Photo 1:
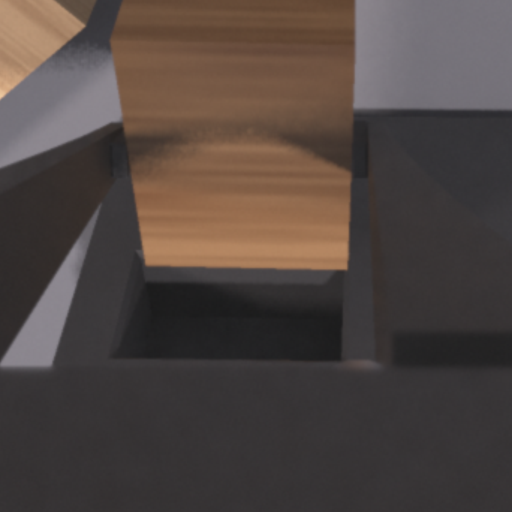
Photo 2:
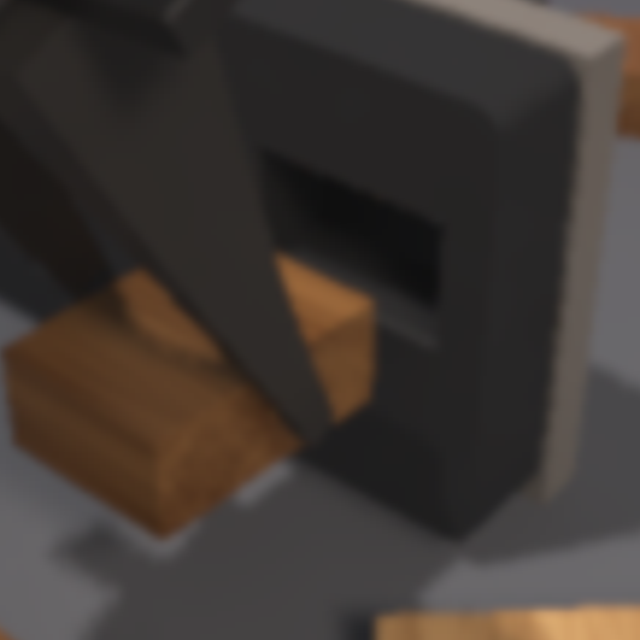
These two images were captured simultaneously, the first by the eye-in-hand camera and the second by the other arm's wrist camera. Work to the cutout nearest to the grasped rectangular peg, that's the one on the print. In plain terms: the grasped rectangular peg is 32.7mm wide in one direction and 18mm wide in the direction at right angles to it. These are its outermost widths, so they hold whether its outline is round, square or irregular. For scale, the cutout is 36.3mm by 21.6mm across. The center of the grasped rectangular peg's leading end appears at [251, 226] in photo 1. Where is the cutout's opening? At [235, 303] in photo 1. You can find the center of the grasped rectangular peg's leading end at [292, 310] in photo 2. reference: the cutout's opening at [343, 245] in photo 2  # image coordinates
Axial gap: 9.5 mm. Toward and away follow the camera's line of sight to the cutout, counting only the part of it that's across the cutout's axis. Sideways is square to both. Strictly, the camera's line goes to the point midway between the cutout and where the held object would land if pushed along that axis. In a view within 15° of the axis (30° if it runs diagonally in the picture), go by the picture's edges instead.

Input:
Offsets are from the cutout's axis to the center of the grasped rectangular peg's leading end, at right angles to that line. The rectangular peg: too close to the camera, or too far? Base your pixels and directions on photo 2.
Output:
Too far
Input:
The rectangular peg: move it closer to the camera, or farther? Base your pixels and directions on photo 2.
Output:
Closer
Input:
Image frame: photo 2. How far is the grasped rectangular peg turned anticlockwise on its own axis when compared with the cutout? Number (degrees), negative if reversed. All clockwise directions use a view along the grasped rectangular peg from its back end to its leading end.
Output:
+1
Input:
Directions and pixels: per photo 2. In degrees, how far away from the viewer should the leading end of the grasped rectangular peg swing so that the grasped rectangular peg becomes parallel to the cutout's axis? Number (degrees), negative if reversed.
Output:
0
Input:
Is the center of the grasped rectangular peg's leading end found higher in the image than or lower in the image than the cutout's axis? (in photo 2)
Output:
lower
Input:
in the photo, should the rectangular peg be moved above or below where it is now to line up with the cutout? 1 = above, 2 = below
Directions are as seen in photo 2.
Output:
1
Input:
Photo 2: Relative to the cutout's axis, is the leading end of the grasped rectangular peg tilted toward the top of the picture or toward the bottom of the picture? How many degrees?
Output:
down, 2°
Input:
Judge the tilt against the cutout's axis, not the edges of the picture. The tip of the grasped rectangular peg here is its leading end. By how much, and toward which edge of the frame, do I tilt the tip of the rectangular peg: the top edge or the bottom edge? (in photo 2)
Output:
2° toward the top edge
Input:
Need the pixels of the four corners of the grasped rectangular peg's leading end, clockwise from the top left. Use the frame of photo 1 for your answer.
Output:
[162, 187], [347, 191], [347, 269], [145, 265]
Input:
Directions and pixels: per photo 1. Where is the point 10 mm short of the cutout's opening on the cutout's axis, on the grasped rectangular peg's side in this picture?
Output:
[230, 262]
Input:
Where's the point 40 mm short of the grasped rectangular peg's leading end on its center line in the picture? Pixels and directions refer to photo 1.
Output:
[240, 35]
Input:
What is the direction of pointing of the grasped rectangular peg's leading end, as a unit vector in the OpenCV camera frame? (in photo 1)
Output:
[-0.02, 0.77, 0.64]
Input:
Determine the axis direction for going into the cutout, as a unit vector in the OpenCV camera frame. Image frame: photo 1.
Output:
[0.01, 0.79, 0.62]
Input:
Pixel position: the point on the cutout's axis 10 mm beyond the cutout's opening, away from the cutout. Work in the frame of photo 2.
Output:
[302, 272]
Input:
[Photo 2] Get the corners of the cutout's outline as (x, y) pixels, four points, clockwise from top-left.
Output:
[255, 149], [438, 228], [432, 343], [258, 260]
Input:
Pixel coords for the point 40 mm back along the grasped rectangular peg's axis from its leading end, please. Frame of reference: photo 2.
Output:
[106, 427]
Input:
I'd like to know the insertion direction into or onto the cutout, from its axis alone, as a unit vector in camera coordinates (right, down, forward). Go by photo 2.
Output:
[0.61, -0.47, 0.64]
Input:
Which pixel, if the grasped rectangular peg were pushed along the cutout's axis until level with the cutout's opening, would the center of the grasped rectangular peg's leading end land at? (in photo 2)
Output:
[330, 284]
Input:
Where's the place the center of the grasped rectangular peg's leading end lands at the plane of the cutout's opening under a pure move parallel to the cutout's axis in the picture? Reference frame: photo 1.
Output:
[254, 265]
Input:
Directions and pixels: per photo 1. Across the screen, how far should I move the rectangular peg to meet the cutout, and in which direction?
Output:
3.9 mm to the left
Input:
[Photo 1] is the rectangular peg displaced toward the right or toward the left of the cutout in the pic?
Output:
toward the right
